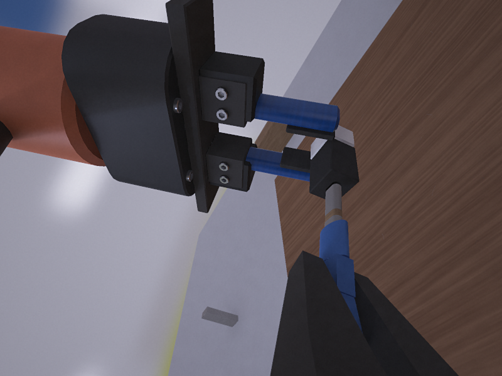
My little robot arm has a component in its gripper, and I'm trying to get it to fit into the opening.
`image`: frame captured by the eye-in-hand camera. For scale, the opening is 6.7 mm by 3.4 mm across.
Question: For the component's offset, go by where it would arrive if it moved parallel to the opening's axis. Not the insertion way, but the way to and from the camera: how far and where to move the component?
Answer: 3.3 mm farther from the camera
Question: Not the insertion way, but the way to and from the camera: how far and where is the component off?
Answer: 3.3 mm too close to the camera
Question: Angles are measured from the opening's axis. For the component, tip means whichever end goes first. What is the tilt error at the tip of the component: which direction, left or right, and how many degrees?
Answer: Right, 2°
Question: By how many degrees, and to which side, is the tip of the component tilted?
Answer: 2° to the right
